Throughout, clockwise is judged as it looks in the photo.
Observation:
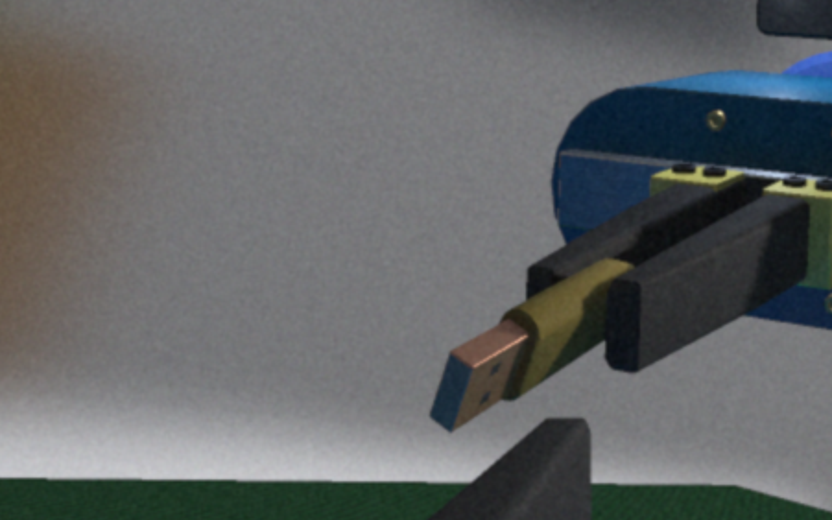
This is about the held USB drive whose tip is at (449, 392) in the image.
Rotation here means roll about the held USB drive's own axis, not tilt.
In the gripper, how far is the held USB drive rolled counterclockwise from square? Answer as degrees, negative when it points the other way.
-22.4
